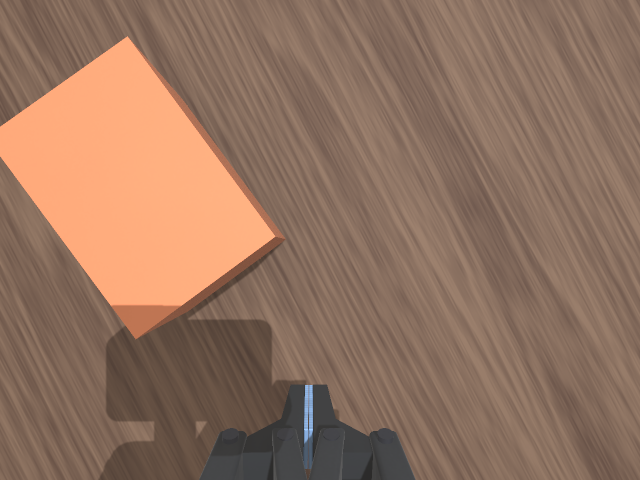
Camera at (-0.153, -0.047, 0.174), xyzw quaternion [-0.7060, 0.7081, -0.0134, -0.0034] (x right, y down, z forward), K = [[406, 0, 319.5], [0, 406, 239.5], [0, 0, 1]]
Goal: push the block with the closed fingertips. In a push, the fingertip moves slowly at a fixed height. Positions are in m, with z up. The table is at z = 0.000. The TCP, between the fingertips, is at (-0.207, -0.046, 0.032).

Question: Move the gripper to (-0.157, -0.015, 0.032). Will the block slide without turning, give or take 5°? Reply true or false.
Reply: true
